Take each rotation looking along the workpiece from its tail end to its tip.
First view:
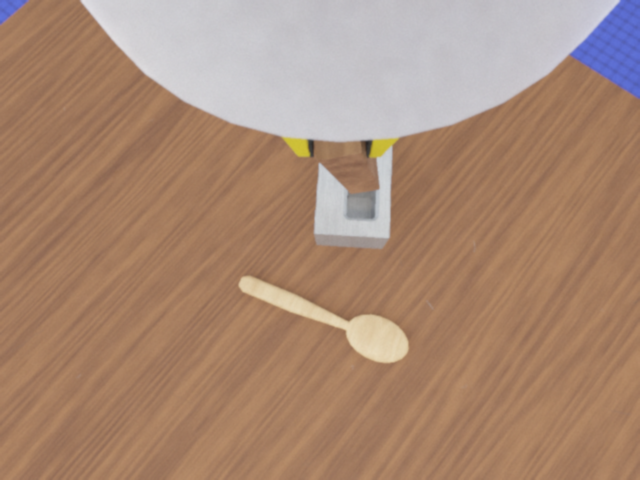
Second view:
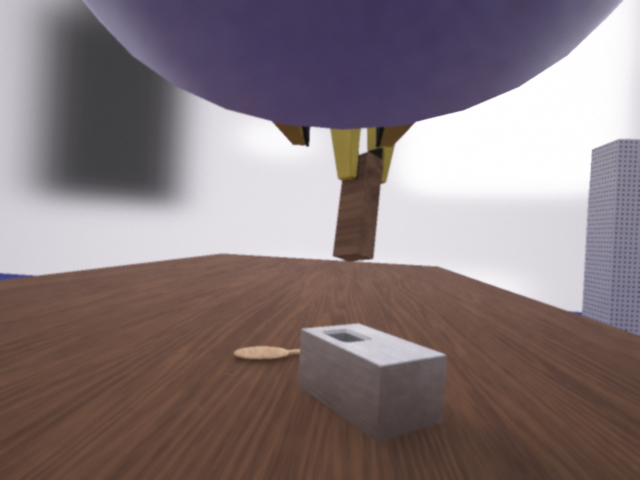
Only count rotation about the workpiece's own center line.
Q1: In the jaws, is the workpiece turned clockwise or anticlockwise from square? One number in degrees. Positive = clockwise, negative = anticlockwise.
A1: -7
